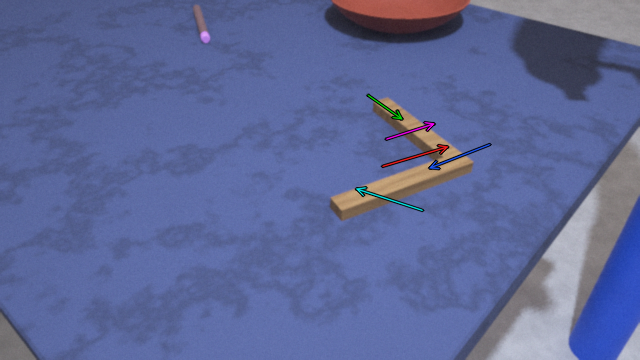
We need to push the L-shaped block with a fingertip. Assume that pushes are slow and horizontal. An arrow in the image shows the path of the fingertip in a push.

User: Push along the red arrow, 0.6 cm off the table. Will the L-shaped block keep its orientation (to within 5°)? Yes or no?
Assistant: Yes
